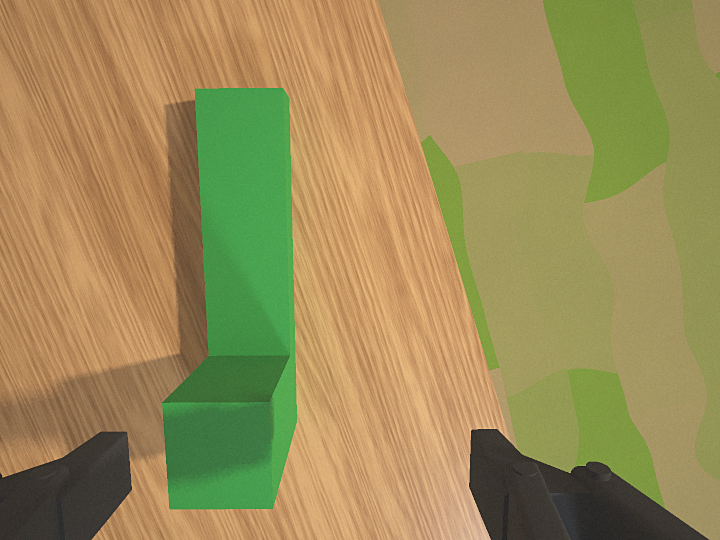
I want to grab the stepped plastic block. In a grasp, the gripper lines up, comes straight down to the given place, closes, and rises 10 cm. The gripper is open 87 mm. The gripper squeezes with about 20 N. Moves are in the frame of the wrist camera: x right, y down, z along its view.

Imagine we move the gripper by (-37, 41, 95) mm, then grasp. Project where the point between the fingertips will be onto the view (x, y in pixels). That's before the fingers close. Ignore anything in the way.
(247, 462)

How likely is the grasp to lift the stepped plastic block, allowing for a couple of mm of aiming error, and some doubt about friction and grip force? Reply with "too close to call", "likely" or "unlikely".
likely

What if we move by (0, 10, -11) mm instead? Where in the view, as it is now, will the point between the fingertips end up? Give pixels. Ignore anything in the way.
(294, 522)

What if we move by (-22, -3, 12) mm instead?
(228, 431)

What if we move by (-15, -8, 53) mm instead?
(280, 378)

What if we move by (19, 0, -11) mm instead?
(375, 481)
